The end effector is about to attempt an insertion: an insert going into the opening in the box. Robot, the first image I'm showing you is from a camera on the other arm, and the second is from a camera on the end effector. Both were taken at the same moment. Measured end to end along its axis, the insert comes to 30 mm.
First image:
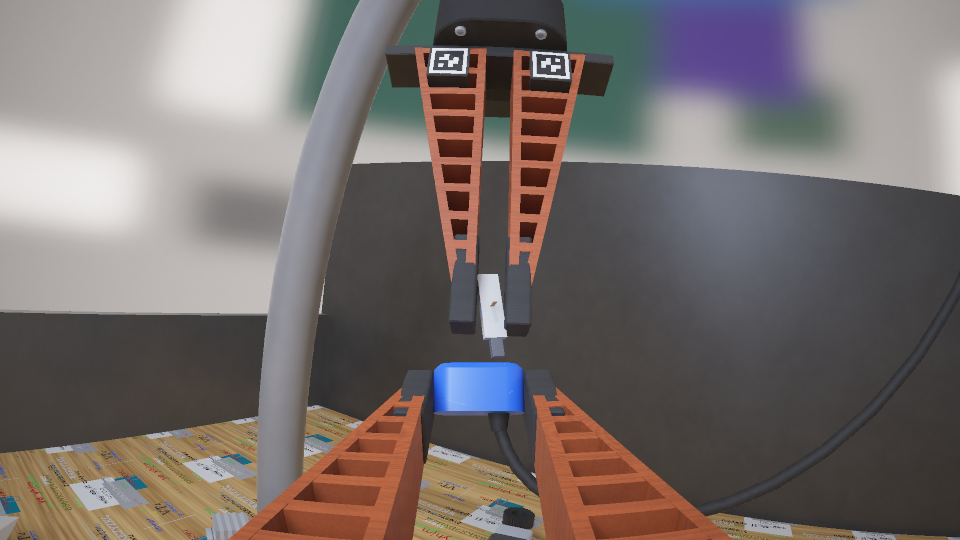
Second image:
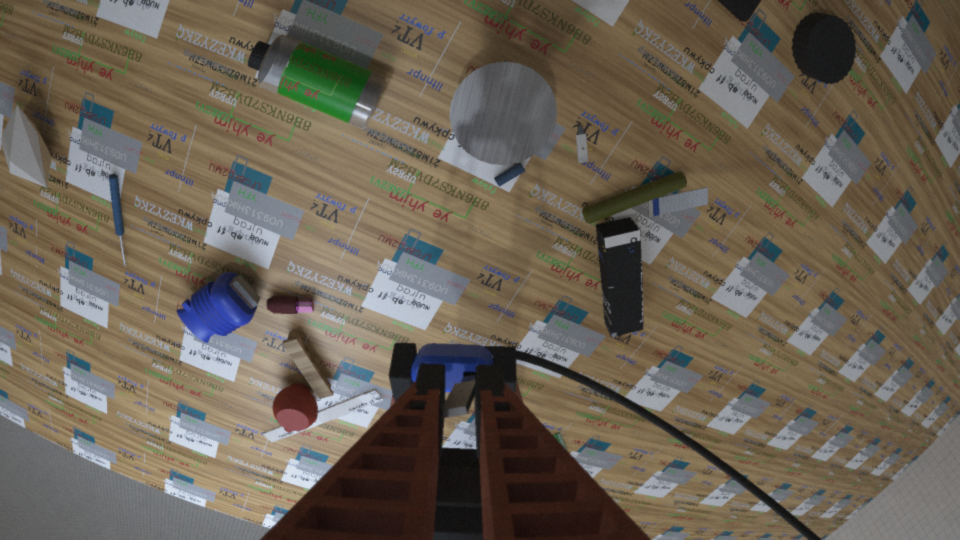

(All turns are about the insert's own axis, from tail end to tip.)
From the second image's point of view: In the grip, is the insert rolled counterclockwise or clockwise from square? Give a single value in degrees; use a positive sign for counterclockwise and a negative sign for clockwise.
15
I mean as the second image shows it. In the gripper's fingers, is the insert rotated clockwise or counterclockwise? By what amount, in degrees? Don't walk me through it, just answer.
15 degrees counterclockwise
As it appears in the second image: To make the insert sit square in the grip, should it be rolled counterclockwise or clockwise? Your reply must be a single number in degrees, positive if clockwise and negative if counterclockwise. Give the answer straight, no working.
15
